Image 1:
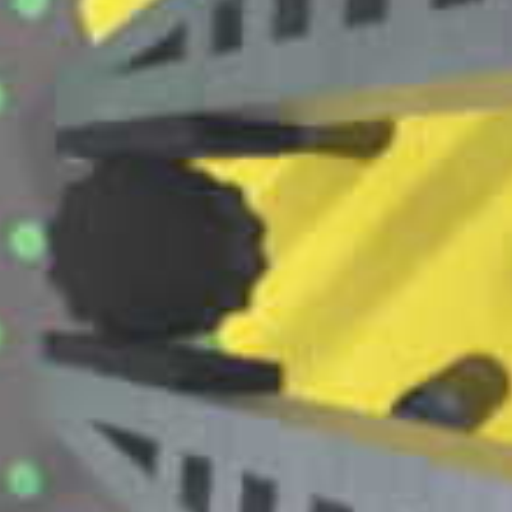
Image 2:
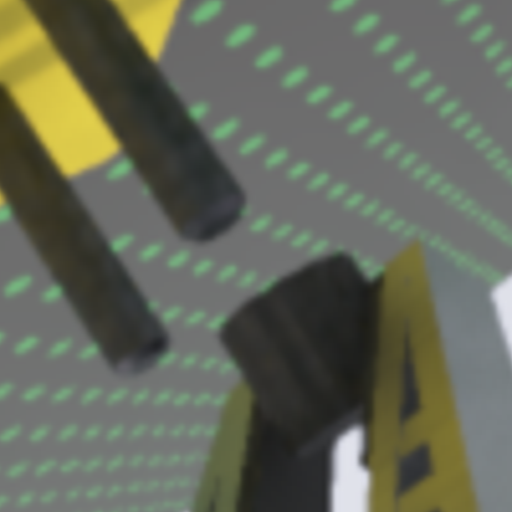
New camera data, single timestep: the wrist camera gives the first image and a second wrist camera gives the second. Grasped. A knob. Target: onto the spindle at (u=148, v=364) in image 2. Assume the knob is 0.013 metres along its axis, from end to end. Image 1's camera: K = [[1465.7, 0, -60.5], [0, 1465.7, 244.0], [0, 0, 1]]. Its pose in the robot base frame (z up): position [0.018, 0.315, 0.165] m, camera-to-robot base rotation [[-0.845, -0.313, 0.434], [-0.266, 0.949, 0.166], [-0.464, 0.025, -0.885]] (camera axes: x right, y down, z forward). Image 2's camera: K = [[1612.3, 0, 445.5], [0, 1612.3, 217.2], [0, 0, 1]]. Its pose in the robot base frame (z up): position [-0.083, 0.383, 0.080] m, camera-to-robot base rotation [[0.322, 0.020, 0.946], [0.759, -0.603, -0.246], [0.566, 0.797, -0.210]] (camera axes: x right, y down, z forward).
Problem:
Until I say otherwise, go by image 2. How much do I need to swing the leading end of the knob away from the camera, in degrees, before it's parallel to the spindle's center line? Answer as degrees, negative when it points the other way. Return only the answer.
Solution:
+2

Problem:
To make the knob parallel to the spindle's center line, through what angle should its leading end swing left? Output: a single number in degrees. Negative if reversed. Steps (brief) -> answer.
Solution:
Leading end at (284, 294)
10 mm back along its center line: (340, 385)
If it were straight, that would be at (343, 382)
The difference has a component of 4.2 px left
At about 10.95 px/mm, that's 4.2 / 10.95 = 0.4 mm
Its rear end leans asin(0.4 / 10) = 2° that way, so its leading end points right
Answer: +2

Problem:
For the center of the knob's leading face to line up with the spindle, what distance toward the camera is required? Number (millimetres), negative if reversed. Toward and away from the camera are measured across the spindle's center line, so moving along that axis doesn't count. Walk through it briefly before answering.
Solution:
Image 2: leading end at (284, 294), spindle at (148, 364)
Image 1: leading end at (186, 251), spindle at (286, 112)
Let g be the gap along the axis, d the offset away from image 2's camera, and s the offset to the right in image 2
s ≈ 14.0 mm
In image 2 it looks 1.4 mm out along the axis: 0.97 g + 0.24 d - 0.01 s = 1.4
In image 1 it looks 5.3 mm out along the axis: 0.25 g + 0.86 d + 0.45 s = 5.3
Solving: g = 2.0 mm, d = -1.8 mm
Answer: -1.8
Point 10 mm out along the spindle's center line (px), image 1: (253, 105)
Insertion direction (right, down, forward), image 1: [0.46, -0.02, 0.89]
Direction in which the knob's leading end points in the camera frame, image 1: [0.46, 0.03, 0.89]
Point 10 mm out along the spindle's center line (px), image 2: (205, 453)
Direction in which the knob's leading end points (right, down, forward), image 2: [-0.53, -0.83, 0.18]
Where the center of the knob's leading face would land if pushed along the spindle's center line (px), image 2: (272, 277)
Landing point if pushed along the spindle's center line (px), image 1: (193, 251)

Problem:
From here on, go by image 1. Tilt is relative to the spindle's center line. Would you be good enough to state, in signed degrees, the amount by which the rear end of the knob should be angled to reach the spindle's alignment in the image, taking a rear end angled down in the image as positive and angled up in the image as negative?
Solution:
+3°

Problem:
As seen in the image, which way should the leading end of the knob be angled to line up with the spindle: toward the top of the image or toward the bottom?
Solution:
top
